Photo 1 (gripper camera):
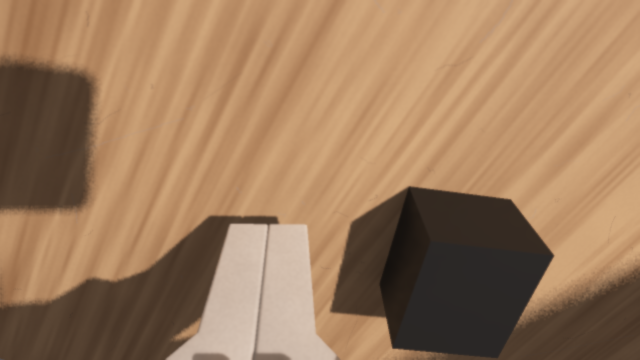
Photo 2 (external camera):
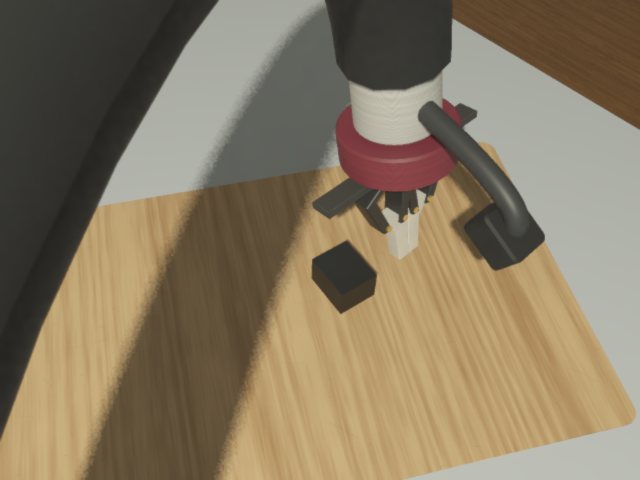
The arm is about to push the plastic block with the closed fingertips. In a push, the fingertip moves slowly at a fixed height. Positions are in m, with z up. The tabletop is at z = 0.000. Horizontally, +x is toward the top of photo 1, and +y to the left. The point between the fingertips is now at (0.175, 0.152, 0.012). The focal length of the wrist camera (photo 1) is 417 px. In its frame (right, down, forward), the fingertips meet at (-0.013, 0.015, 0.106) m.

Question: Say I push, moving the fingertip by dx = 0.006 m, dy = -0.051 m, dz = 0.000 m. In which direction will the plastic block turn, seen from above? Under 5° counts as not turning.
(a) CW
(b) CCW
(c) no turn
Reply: a

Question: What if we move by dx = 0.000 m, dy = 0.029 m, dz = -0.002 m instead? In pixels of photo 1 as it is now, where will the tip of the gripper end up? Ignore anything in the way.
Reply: (157, 235)
